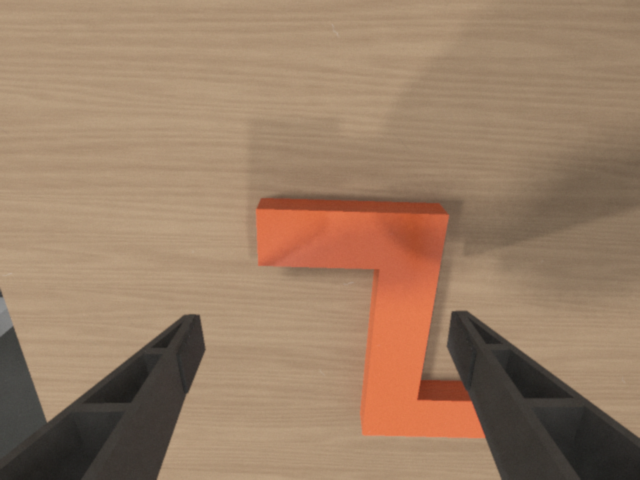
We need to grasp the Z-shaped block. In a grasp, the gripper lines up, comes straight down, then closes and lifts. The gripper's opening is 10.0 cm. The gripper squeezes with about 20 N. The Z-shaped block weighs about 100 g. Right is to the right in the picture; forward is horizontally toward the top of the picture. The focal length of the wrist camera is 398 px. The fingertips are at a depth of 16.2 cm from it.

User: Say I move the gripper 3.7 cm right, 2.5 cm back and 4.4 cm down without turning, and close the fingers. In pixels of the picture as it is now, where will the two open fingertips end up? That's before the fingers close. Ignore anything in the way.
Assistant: (300, 319) and (487, 317)

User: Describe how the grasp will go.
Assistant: It's held firmly, and lifts cleanly.
